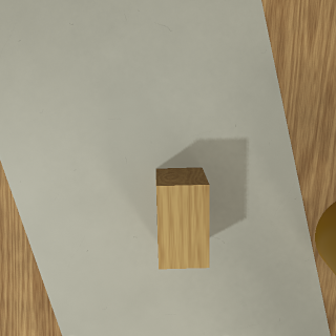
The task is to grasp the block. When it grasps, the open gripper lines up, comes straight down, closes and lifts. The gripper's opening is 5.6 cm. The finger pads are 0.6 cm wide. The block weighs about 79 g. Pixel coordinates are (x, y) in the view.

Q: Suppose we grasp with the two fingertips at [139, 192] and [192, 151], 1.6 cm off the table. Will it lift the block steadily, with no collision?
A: No
